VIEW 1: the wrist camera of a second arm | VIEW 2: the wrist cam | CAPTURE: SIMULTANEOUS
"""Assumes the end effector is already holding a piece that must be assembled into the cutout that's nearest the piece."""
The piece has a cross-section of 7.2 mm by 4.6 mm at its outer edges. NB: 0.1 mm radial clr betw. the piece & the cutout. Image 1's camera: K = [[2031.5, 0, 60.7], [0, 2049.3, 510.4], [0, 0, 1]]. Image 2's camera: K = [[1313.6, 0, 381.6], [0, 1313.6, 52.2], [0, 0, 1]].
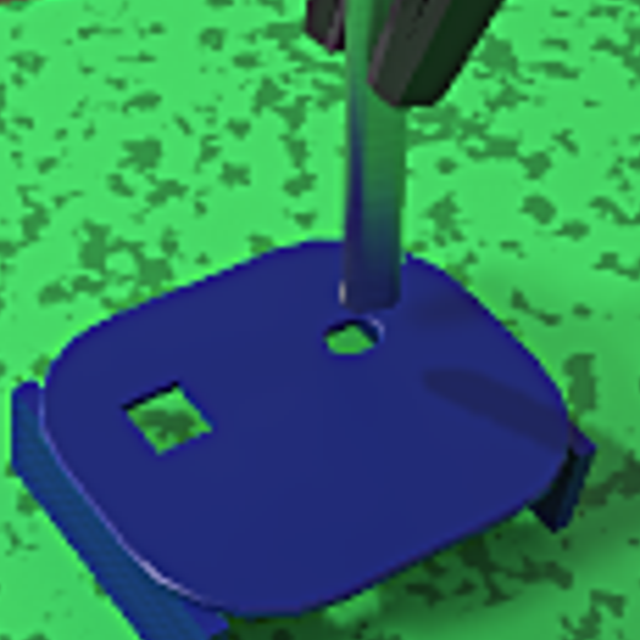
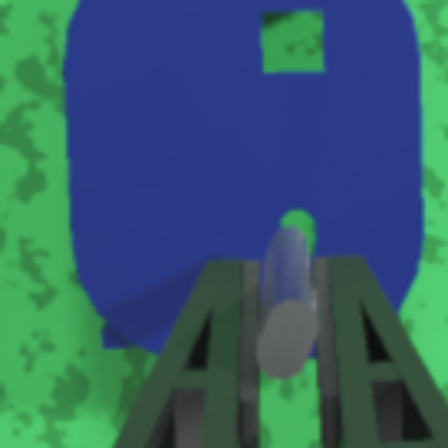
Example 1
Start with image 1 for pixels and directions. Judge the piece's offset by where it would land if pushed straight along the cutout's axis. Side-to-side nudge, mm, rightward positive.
-1.0 mm

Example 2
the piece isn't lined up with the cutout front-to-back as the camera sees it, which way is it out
forward, toward the camera

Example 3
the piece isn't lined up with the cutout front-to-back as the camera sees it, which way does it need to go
back, away from the camera

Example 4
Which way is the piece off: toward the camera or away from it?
Toward the camera, 0.8 mm.

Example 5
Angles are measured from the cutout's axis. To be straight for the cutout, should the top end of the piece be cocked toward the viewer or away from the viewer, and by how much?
Away from the viewer, 2°

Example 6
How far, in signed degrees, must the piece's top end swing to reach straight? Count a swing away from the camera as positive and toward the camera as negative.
+2°

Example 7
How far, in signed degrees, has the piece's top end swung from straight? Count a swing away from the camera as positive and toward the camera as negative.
-2°

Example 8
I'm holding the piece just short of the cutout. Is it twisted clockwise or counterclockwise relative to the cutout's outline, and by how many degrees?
Clockwise, 23 degrees.

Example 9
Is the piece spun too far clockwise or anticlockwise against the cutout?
clockwise

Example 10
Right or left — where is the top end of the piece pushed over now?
It is pushed over to the left.

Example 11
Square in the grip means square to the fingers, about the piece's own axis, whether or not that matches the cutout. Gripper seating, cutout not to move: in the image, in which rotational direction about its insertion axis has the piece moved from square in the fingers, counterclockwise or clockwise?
Clockwise

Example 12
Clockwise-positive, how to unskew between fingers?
-23°
